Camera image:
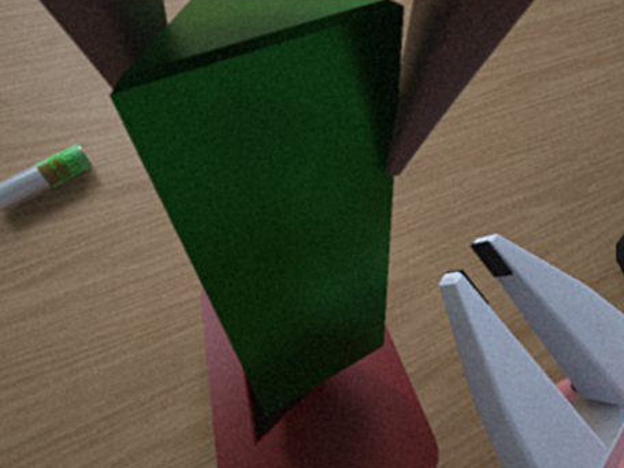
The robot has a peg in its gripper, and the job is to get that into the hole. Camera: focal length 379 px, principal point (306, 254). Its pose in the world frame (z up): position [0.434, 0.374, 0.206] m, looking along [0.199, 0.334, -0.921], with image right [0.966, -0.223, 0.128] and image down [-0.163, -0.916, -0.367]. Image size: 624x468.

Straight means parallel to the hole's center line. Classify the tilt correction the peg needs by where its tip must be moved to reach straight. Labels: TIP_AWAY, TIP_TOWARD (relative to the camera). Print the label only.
TIP_AWAY

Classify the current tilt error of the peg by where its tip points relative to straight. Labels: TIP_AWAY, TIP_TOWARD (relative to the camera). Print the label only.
TIP_TOWARD

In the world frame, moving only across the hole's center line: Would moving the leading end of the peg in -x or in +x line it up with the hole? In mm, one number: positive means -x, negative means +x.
9.0

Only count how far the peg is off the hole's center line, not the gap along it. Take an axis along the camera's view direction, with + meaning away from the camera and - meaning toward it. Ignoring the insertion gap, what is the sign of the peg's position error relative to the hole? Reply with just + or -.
+

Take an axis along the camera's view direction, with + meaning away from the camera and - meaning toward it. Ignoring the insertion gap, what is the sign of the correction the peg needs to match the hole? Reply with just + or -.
-

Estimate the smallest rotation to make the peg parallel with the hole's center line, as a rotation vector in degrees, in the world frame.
[7, 8, -3]

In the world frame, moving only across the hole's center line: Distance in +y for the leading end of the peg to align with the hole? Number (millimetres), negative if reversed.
0.7

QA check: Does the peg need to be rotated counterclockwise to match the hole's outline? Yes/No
Yes

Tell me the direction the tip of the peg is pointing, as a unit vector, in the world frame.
[0.14, -0.42, -0.90]

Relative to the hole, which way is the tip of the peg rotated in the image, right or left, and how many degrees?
Right, 10 degrees

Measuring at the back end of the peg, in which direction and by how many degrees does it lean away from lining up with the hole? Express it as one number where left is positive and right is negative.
+10°

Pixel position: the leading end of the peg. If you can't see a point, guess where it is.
(308, 351)

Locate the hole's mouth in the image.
(281, 367)

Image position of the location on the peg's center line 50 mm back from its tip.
(285, 241)

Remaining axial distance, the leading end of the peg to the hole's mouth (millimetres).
10.0 mm

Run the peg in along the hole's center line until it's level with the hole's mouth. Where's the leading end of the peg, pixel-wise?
(307, 363)

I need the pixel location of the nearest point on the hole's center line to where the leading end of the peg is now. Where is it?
(281, 355)

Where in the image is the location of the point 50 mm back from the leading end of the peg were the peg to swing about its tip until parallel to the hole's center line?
(321, 253)

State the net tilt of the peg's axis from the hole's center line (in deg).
11°
